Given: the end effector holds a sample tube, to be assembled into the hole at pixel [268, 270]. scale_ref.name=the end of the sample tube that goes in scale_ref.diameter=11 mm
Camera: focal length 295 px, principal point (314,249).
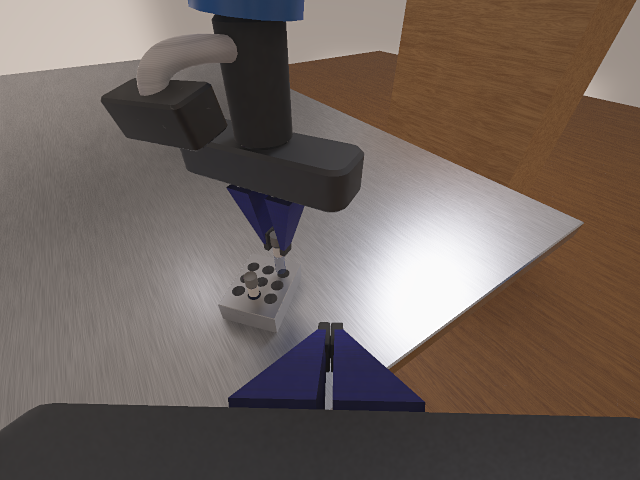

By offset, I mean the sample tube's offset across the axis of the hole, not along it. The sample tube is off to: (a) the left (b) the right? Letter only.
b

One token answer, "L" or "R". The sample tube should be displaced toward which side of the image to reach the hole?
L

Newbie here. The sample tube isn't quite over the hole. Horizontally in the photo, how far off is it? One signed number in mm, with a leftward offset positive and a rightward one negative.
-14.0 mm

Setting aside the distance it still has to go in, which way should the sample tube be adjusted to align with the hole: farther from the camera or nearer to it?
Farther

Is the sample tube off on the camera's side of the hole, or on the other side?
the camera's side
